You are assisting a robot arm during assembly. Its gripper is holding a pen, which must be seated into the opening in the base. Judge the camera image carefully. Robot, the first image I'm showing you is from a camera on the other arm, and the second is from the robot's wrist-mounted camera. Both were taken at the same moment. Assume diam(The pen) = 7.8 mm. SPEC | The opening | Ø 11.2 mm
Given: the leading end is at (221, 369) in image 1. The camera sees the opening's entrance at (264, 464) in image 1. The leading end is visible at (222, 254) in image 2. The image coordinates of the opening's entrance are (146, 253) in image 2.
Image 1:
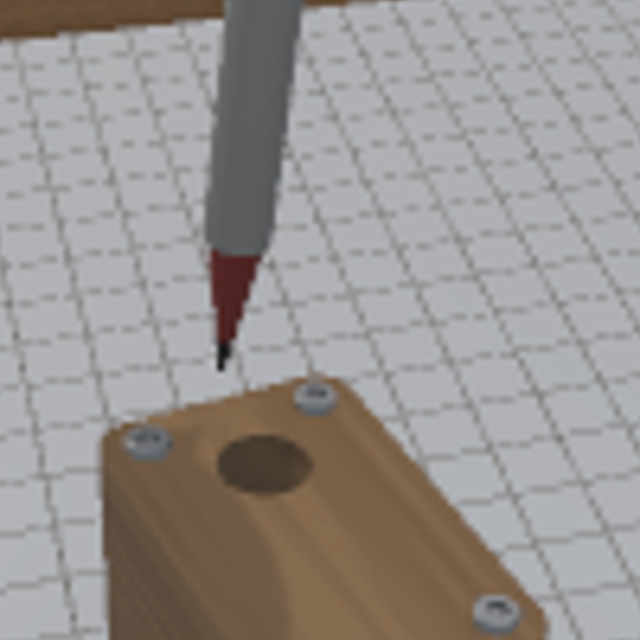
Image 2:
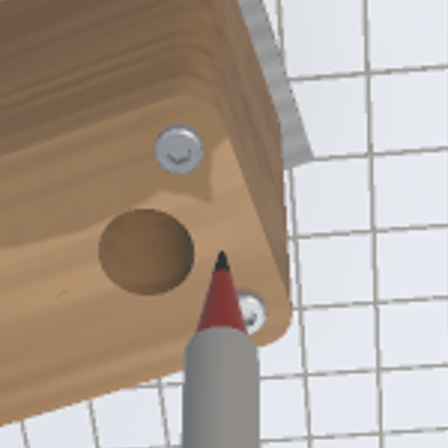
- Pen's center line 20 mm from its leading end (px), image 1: (238, 222)
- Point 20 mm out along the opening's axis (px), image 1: (268, 323)
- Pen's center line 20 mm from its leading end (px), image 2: (221, 368)
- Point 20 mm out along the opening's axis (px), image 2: (140, 348)
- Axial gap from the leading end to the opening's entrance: 7.6 mm
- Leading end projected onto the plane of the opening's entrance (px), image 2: (222, 220)
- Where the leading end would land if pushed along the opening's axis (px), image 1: (221, 420)
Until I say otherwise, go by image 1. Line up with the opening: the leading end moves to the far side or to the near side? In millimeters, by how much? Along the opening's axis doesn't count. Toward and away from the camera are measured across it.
Near side, 8.2 mm
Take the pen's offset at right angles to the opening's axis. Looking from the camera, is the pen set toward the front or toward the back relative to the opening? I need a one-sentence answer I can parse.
It is set toward the back.
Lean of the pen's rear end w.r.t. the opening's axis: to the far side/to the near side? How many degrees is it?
Far side, 0.3 degrees
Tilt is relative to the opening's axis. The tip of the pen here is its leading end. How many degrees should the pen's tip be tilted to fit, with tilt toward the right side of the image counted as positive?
5.1°
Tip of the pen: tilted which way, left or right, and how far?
5.1° to the left
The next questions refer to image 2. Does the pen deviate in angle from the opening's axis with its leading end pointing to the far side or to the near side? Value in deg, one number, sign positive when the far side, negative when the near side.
-5.1
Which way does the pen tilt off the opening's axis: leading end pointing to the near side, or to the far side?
Near side
